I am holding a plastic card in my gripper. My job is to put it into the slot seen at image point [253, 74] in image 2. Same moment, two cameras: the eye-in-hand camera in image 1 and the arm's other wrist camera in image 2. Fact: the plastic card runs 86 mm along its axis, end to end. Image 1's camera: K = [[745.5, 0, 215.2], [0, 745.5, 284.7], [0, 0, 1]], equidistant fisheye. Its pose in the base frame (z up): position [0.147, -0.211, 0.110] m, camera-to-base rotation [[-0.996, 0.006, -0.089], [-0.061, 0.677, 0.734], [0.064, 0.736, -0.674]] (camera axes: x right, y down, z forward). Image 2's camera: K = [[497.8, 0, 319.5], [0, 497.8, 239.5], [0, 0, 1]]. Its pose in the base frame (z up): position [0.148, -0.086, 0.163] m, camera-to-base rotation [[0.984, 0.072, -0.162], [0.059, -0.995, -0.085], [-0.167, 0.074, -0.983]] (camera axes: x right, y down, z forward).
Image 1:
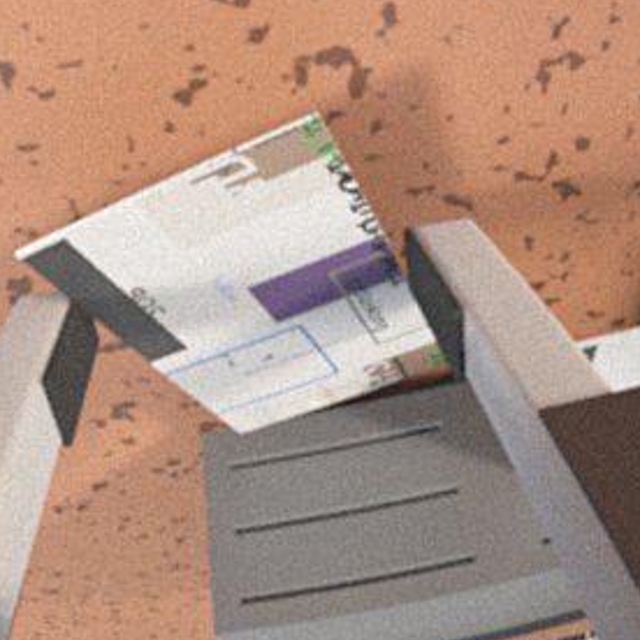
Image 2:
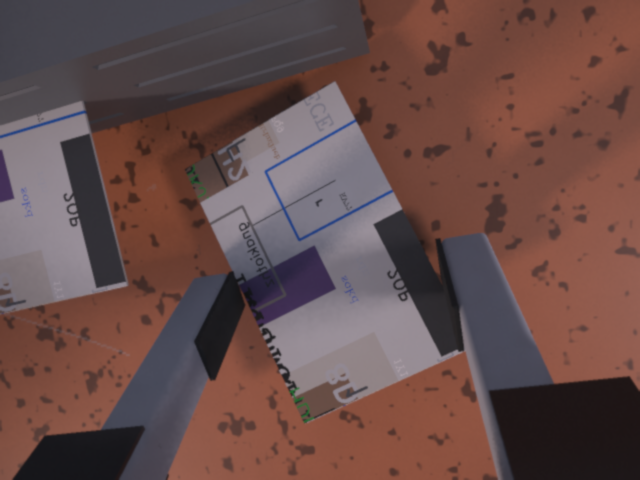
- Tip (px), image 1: [341, 398]
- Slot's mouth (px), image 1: [334, 447]
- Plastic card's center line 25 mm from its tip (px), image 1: [303, 355]
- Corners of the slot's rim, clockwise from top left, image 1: [233, 463], [435, 424], [436, 428], [233, 467]
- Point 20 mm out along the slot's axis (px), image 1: [326, 406]
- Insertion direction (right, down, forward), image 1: [0.23, 0.65, 0.73]
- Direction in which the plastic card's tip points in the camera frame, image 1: [0.46, 0.49, 0.74]
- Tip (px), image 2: [257, 126]
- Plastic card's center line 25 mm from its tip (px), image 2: [293, 198]
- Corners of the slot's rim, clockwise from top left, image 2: [171, 98], [339, 48], [340, 50], [173, 98]
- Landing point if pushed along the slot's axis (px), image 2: [247, 82]
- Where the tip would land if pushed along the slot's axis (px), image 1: [346, 426]
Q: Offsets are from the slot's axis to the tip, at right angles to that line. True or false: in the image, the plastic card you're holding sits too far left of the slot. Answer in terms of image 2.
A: True
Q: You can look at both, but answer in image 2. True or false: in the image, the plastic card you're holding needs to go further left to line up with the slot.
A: False
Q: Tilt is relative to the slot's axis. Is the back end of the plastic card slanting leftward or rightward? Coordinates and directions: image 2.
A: It slants rightward.
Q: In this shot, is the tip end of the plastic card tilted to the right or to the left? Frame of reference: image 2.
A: It's tilted to the left.
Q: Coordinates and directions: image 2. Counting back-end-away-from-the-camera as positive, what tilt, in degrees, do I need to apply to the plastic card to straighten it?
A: 10 degrees
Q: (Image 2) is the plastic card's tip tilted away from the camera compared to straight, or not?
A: yes
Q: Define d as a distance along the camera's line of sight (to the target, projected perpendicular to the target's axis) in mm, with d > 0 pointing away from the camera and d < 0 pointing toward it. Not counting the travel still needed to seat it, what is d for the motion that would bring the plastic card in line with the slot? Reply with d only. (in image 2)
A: -6.0
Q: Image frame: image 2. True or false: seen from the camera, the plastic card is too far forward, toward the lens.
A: False
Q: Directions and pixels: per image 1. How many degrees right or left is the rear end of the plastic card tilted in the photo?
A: 15° left.
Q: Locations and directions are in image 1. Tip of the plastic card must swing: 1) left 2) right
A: 1
